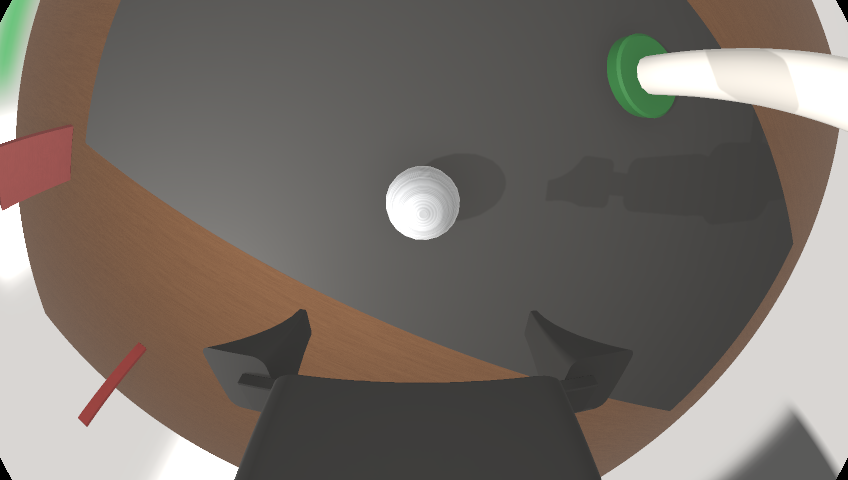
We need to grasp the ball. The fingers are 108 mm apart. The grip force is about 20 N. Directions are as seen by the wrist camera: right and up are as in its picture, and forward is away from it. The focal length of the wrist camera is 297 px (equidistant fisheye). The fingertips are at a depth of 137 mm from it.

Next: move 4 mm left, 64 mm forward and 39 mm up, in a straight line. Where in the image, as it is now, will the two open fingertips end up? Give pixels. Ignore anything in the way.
(335, 242) and (491, 243)

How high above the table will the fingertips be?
83 mm

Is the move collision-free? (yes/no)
yes

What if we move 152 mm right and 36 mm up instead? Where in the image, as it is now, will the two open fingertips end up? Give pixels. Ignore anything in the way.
(605, 248) and (713, 247)

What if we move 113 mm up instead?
(314, 100) and (522, 102)

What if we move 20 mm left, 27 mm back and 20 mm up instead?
(241, 288) and (503, 295)

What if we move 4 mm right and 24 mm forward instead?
(331, 311) and (520, 311)
